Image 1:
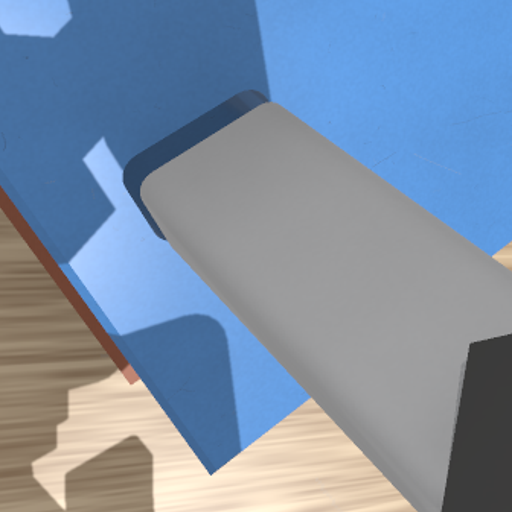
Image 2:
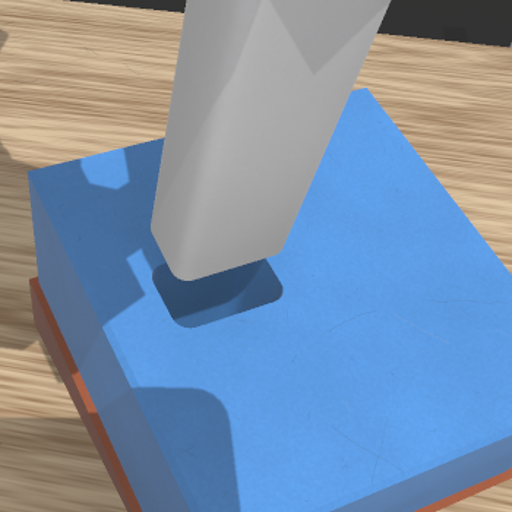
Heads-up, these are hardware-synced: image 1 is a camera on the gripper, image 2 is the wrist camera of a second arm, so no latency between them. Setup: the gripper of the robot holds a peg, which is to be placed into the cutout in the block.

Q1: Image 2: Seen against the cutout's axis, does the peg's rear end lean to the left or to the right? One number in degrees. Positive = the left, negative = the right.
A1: -2

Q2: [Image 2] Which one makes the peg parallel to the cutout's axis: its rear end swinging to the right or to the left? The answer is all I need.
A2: Left

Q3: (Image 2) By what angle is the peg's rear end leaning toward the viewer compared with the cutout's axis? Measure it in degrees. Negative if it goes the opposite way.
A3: 3

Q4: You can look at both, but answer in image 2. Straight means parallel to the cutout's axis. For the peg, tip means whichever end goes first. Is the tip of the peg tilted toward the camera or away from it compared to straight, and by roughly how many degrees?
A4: Away from the camera, 3°

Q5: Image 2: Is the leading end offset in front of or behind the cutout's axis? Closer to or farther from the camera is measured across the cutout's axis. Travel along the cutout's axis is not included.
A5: Behind

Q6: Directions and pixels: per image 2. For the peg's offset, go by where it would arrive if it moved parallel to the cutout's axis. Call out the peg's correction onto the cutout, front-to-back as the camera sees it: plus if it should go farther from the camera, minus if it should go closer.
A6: -1.9 mm
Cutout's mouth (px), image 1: [212, 164]
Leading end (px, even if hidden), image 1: [225, 174]
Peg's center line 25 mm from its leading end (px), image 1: [307, 246]
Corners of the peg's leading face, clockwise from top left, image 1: [140, 182], [270, 101], [302, 166], [180, 247]
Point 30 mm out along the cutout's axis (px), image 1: [297, 236]
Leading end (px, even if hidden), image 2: [216, 239]
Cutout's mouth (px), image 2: [217, 282]
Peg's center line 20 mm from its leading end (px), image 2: [239, 163]
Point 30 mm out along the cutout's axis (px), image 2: [246, 168]
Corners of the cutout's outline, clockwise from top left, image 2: [146, 268], [252, 237], [289, 296], [179, 332]
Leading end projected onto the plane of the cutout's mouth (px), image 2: [208, 273]
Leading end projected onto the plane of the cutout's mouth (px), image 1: [199, 152]
